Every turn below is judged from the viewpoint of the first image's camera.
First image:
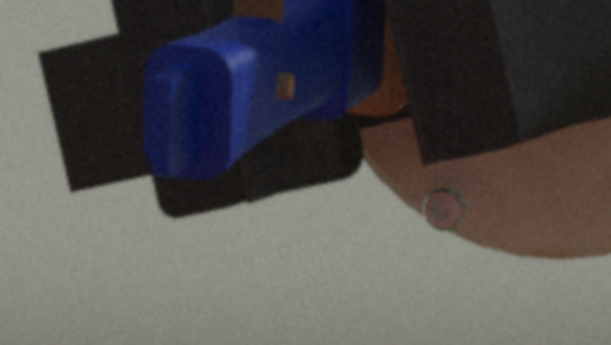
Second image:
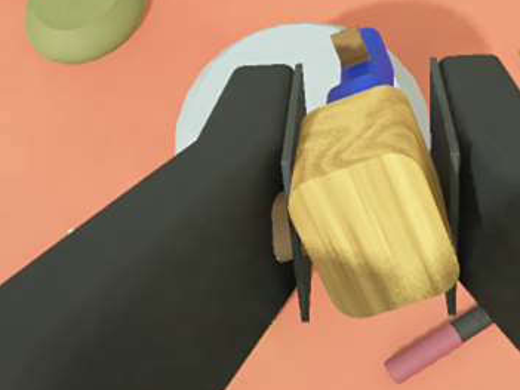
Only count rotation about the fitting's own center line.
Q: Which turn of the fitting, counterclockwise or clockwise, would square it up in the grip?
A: Counterclockwise
